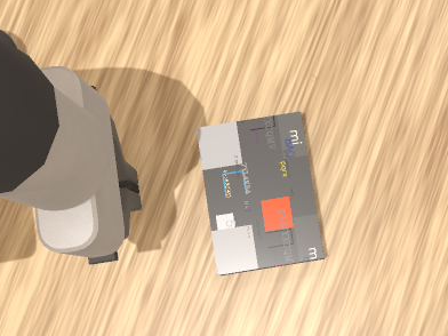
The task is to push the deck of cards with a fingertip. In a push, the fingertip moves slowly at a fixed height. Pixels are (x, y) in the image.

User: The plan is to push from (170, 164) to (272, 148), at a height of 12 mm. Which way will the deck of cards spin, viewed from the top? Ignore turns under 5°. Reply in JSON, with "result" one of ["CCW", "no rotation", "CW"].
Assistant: {"result": "CW"}
